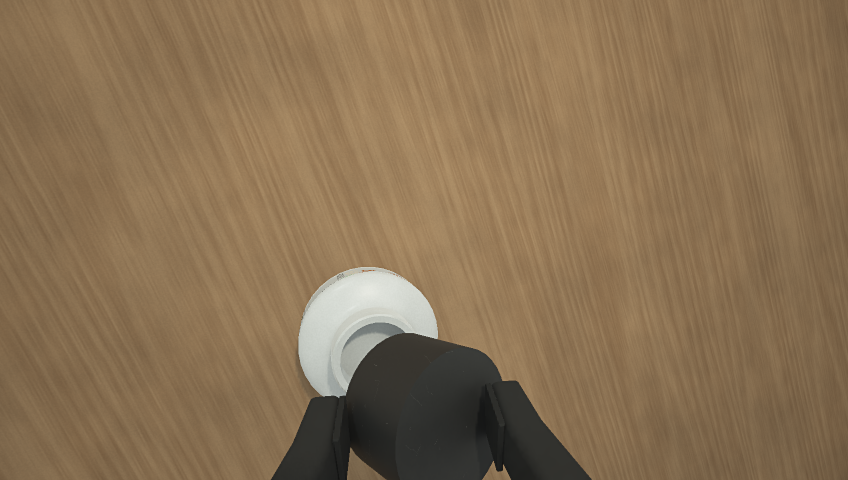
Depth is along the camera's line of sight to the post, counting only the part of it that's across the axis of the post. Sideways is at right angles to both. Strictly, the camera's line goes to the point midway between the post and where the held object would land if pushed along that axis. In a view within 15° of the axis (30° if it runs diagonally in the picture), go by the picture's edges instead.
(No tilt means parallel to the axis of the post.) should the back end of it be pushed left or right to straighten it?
left
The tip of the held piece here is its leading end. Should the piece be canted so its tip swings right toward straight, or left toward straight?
Right
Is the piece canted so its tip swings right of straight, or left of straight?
Left
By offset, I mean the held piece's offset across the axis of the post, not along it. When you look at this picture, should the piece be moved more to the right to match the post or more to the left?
left
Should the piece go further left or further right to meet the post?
left
